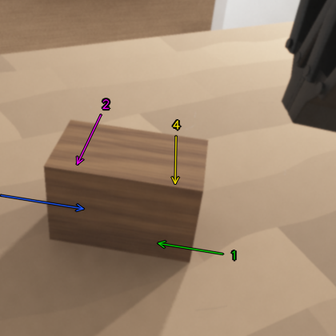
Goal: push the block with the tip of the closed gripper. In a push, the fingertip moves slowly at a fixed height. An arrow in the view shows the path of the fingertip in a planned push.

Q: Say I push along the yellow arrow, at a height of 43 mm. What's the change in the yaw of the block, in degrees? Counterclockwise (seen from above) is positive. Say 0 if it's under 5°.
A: -45
